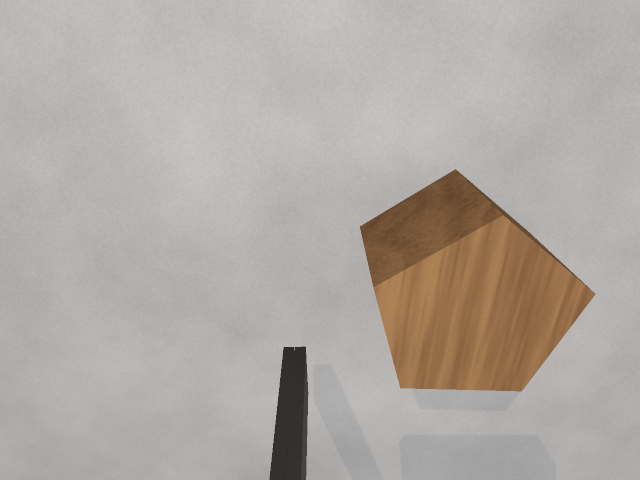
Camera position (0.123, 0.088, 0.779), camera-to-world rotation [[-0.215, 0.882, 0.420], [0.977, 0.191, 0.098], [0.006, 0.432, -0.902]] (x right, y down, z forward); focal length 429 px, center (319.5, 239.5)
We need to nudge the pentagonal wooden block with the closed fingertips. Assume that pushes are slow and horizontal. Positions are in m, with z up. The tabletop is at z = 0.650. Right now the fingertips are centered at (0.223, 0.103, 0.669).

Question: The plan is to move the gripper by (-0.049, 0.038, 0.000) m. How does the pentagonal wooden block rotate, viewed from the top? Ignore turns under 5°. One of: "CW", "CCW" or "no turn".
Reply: CW

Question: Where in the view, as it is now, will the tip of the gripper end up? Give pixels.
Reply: (457, 263)

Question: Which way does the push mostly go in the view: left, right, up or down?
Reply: right

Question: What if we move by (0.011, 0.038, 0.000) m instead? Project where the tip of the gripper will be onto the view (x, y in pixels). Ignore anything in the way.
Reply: (396, 409)

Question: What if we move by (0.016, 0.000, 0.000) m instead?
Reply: (287, 402)
